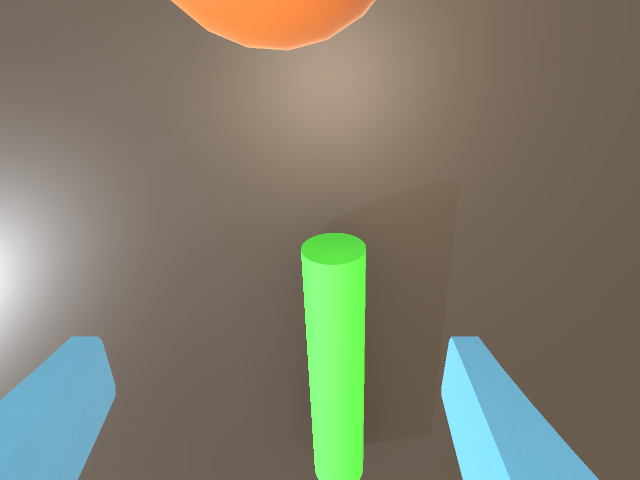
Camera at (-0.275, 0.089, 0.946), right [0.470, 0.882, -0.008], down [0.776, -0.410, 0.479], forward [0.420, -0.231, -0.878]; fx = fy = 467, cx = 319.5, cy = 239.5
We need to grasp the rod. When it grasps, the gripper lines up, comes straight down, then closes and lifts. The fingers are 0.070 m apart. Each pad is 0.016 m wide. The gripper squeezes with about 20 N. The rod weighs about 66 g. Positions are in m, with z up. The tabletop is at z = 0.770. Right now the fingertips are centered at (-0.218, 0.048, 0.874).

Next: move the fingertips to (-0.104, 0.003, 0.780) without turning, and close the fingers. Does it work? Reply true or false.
true

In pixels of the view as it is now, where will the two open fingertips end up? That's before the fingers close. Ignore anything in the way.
(263, 413) and (401, 413)

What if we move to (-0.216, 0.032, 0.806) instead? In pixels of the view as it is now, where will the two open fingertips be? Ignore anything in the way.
(157, 244) and (359, 244)

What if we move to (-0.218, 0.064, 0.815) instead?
(225, 211) and (451, 211)
